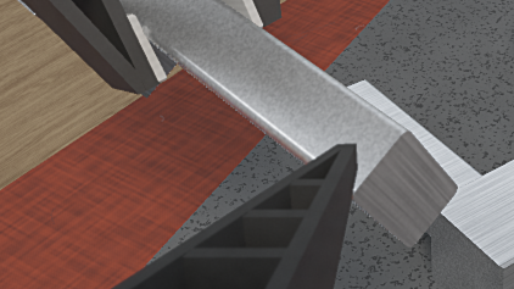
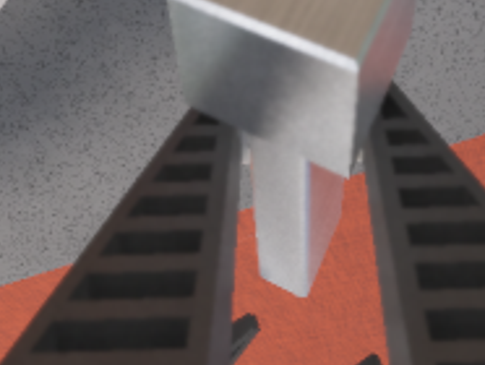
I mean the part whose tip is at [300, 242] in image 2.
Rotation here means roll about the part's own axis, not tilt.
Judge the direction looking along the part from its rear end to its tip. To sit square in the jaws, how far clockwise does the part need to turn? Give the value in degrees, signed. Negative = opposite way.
-27

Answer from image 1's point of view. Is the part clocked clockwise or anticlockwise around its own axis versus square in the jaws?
anticlockwise

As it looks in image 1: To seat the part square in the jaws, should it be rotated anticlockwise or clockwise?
clockwise
